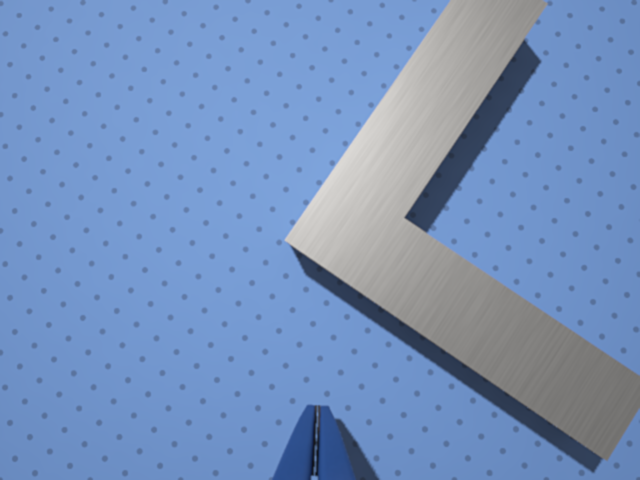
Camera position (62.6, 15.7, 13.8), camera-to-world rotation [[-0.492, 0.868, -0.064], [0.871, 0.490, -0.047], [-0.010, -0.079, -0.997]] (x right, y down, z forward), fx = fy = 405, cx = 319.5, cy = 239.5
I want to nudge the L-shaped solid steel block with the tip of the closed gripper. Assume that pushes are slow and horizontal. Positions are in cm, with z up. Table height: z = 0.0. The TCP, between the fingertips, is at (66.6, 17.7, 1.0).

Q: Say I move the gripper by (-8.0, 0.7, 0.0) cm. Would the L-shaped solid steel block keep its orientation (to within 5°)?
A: Yes.
